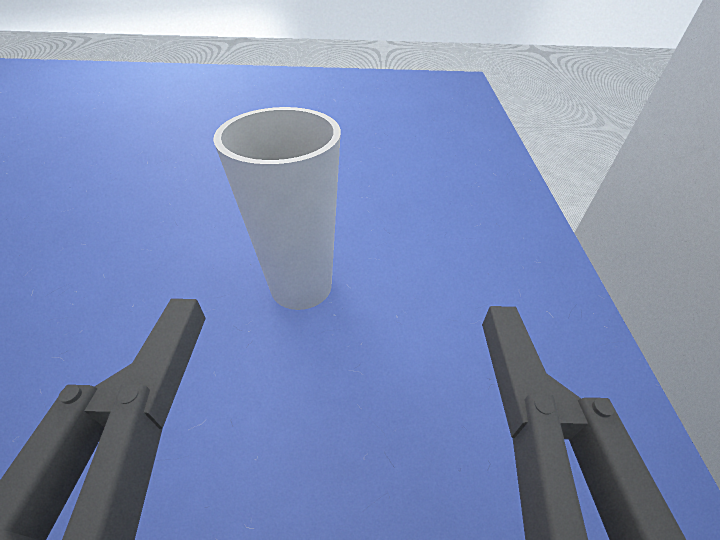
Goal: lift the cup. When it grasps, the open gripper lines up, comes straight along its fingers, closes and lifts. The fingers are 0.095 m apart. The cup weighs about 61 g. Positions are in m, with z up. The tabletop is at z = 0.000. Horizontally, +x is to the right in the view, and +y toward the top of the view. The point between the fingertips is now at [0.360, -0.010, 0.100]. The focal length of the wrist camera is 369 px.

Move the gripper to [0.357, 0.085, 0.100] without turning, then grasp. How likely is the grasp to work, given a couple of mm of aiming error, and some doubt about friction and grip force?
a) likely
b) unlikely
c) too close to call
b

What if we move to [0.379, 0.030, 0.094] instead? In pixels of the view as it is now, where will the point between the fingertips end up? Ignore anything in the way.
[390, 246]
